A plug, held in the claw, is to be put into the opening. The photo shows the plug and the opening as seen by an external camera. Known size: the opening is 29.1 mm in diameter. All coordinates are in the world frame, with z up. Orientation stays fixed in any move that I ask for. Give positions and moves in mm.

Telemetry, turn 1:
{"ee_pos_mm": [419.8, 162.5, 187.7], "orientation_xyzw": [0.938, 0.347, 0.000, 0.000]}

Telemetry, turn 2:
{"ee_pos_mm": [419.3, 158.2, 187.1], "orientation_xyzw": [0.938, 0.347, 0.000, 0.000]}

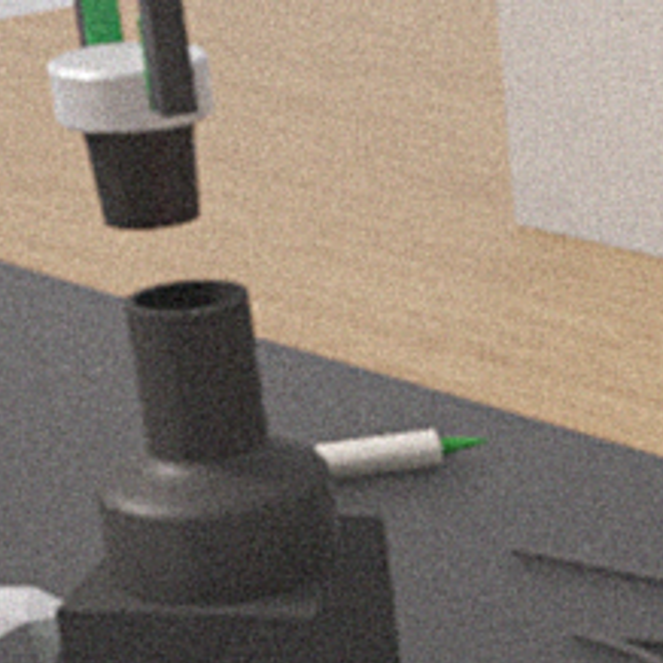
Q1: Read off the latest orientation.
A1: [0.938, 0.347, 0.000, 0.000]
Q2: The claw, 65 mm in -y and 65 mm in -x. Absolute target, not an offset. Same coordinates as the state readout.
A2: [354.3, 93.2, 187.1]
